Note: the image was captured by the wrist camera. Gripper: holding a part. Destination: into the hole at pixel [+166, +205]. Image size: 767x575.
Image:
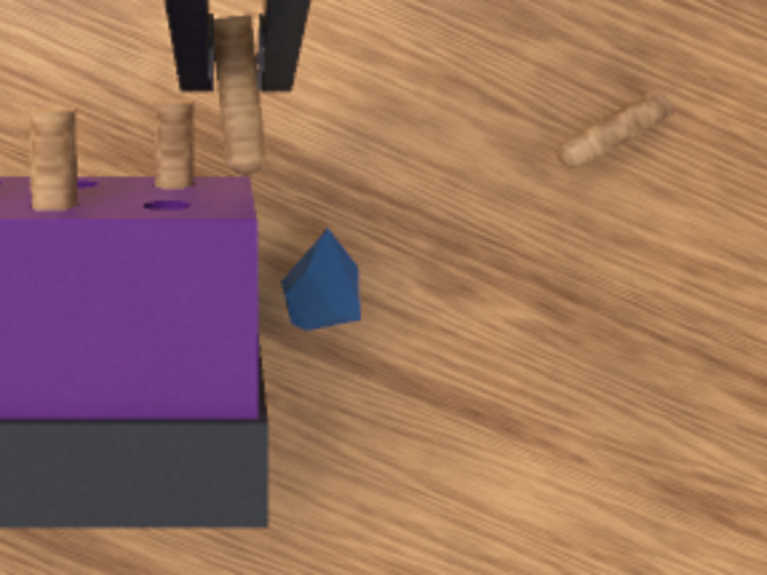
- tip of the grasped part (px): (247, 175)
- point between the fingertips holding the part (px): (235, 74)
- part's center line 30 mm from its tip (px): (235, 55)
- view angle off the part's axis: 80.0°

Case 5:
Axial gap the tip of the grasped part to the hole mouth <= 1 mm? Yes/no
no
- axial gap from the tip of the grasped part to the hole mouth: 4 mm
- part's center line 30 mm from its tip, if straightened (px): (247, 55)
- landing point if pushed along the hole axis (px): (247, 191)

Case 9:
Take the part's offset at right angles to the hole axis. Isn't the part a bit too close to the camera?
No

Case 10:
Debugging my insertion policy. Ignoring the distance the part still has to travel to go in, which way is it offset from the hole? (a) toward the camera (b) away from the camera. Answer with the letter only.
b

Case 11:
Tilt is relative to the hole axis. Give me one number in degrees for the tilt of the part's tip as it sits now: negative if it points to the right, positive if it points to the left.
-5.9°

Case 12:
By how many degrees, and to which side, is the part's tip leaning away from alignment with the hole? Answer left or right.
5.9 degrees, right
